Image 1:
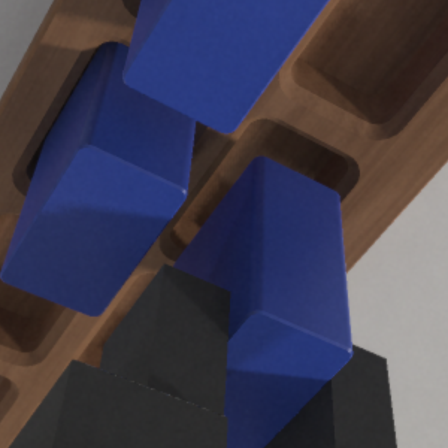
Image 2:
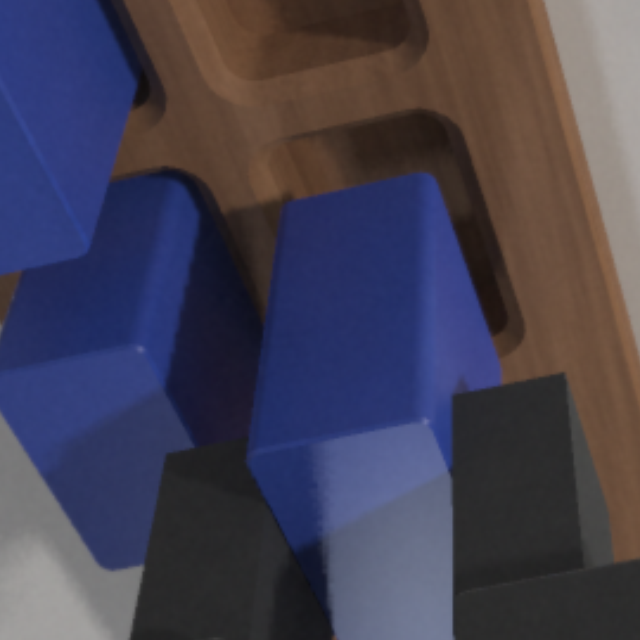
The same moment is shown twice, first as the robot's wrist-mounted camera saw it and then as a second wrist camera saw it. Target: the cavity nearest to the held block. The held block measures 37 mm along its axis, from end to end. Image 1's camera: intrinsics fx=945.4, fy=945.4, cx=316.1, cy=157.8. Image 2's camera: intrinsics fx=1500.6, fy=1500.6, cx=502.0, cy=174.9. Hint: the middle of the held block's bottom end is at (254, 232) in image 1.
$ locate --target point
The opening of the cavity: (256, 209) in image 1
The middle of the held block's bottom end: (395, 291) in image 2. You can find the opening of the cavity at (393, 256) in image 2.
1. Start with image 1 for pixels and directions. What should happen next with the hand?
It's lined up and straight, so guide it straight in.
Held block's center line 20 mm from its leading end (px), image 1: (251, 313)
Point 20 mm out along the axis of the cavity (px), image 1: (254, 286)
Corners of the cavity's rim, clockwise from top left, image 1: (257, 119), (356, 169), (256, 288), (163, 247)
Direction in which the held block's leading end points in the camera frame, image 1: [-0.03, -0.59, 0.80]
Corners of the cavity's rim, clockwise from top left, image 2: (258, 158), (438, 117), (514, 343), (352, 377)
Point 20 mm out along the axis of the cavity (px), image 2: (388, 377)
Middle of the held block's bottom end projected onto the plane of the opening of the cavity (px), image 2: (396, 262)
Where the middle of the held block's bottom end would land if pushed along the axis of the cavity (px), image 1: (254, 213)

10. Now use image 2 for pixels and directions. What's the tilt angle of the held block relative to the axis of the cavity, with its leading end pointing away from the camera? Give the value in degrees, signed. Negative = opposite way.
0.0
